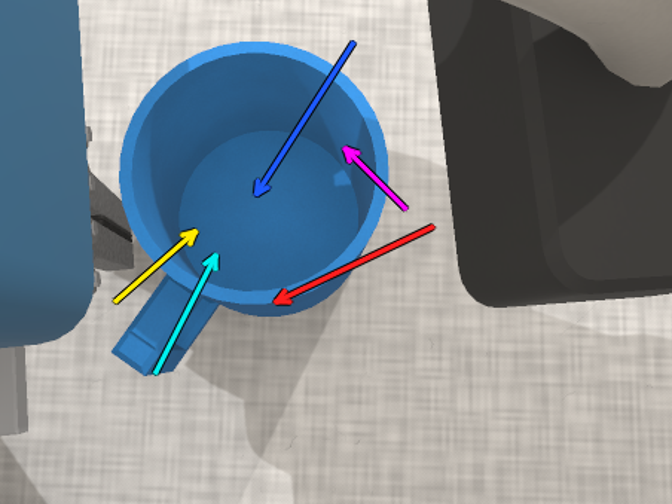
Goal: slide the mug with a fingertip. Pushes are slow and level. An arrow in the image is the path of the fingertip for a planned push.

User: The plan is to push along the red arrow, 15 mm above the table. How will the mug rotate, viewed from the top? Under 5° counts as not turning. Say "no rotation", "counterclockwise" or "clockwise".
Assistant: clockwise
